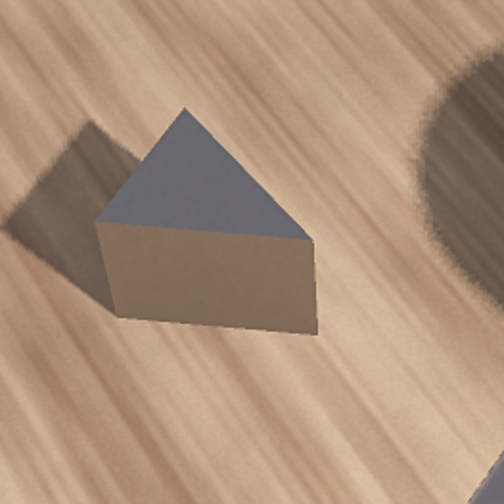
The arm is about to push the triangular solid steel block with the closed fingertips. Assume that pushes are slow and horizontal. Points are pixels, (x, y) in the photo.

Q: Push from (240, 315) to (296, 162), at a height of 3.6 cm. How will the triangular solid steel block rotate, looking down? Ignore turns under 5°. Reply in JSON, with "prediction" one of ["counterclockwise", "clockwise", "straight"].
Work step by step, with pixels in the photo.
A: In the photo, it goes mostly up.
The center of mass is at (204, 238). Projected to the push's height, it's at (199, 203).
The push's line passes right of the center of mass.
Pushing up, right of the center of mass, turns it counterclockwise.
Answer: {"prediction": "counterclockwise"}
